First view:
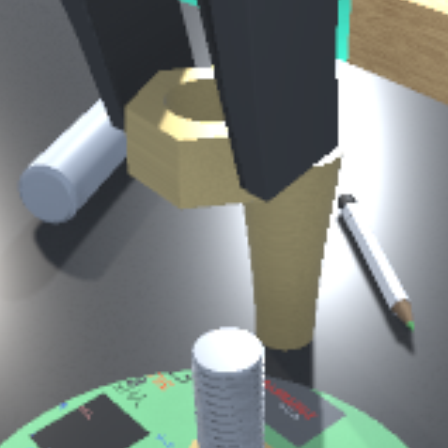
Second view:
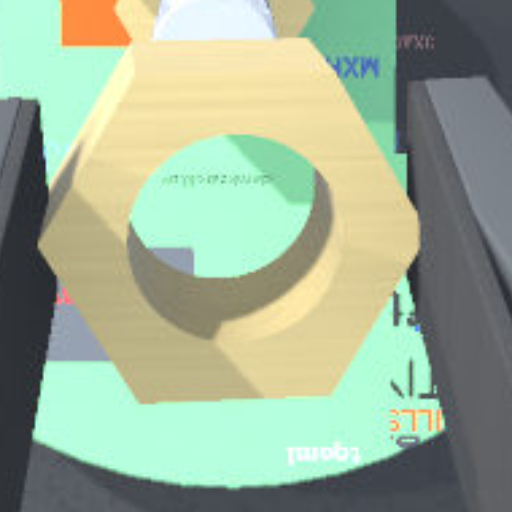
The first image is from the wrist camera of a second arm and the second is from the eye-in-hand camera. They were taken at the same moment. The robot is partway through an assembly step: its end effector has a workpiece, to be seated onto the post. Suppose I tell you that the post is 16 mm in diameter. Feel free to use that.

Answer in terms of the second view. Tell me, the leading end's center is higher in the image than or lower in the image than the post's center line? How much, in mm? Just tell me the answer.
3.1 mm lower
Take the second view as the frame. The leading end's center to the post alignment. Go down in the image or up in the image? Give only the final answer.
up
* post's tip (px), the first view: (227, 349)
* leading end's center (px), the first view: (210, 166)
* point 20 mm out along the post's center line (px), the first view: (225, 272)
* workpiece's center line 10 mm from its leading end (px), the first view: (211, 117)
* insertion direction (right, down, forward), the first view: [-0.04, 0.74, 0.67]
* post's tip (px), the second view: (215, 56)
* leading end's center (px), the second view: (219, 186)
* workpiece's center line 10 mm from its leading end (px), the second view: (230, 224)
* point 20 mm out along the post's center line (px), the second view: (215, 90)
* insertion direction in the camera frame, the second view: [-0.01, -0.13, 0.99]
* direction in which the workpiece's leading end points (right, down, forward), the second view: [-0.09, -0.15, 0.98]
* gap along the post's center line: 44.9 mm
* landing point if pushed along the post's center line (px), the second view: (217, 81)
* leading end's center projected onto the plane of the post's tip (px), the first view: (217, 356)
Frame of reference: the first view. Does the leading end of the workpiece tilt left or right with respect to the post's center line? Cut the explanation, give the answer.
left
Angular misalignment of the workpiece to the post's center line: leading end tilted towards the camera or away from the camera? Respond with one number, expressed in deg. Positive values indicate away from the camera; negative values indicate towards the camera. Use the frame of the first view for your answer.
4.1
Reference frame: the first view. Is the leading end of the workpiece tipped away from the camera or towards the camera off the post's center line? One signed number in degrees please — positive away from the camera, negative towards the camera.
4.1
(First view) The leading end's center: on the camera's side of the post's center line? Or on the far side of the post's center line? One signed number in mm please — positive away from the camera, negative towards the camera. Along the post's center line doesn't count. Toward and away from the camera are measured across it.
-2.2
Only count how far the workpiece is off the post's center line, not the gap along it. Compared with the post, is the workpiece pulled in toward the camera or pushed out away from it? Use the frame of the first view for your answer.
Pulled in
